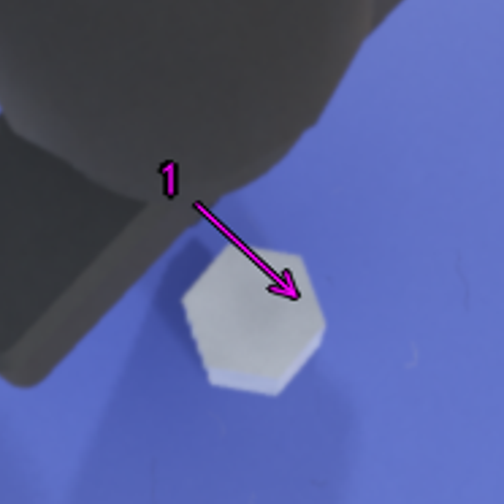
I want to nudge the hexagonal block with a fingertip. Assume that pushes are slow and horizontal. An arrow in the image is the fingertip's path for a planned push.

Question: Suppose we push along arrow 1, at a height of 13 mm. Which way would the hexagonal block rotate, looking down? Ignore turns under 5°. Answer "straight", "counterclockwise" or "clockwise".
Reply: clockwise
